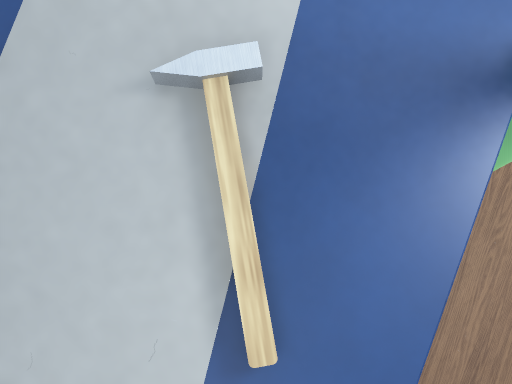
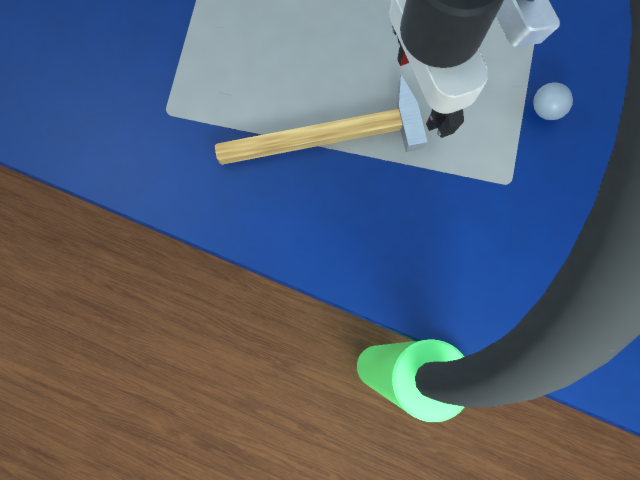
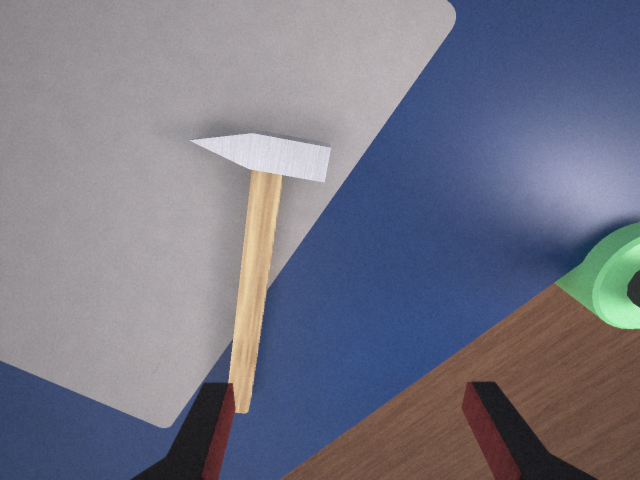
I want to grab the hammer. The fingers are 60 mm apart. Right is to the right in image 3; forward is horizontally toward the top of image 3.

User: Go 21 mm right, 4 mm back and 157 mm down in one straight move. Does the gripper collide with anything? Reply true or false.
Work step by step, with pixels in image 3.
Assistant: Path of the gripper's tip: (349, 395) to (358, 217)
Height above the table: 188 mm to 30 mm
Nothing is in the way.
Answer: false
